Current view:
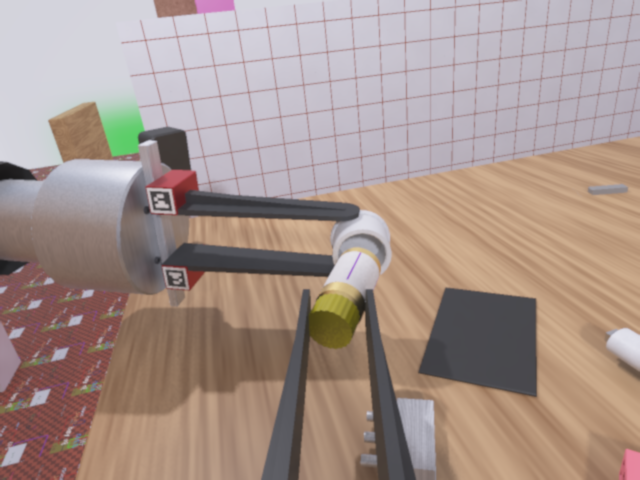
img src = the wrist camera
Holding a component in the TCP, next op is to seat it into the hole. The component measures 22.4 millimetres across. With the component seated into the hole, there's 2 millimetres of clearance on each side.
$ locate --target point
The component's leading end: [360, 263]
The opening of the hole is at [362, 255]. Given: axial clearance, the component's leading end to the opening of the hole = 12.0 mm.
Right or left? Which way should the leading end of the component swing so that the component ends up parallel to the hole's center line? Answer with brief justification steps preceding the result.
Leading end at [360, 263]
50 mm back along its center line: [330, 325]
If it were straight, that would be at [366, 321]
The difference has a component of 36.2 px left
At about 2.33 px/mm, that's 36.2 / 2.33 = 15.5 mm
Its back end leans asin(15.5 / 50) = 18° that way, so its leading end points right
Answer: left
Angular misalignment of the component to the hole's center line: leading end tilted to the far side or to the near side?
near side
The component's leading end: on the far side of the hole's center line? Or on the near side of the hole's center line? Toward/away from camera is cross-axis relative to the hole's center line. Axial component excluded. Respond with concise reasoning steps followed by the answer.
Leading end at [360, 263], hole at [362, 255]
Gap along the axis ≈ 12.0 mm
Pushed straight in, it lands at [359, 253]
Its miss has a component of 2.7 px to the near side
Scale that way ≈ 1.6 px/mm
Offset = 2.7 / 1.6 = 1.7 mm
Answer: near side
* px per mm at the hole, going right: 1.8
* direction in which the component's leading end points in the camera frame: [0.33, -0.49, 0.81]
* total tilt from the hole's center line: 18°
